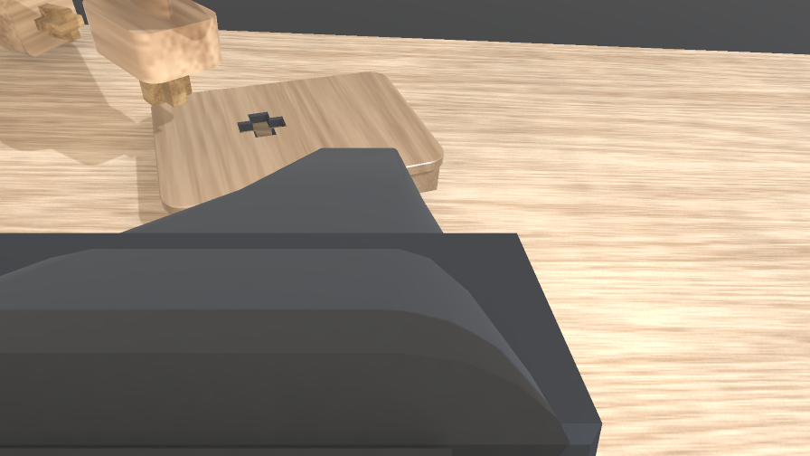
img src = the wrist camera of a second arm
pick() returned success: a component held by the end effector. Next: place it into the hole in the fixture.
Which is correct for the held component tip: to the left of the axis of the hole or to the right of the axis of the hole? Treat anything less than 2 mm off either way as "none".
Left
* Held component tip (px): (168, 97)
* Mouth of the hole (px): (261, 124)
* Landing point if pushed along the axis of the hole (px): (179, 139)
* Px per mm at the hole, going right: 2.6
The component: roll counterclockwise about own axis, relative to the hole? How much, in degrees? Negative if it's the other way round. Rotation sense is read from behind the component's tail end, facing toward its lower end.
28
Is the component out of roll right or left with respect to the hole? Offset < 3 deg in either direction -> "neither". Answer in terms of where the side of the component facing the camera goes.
Right
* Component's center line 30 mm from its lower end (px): (150, 9)
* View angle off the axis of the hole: 59 deg
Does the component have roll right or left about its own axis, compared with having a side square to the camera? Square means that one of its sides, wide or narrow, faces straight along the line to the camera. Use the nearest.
Right
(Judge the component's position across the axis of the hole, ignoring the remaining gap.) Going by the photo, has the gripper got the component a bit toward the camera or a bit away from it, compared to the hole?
A bit toward the camera, 4 mm.
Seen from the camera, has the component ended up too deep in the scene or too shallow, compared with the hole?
Too shallow
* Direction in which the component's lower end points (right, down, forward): [-0.09, 0.75, 0.65]
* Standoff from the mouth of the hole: 17 mm
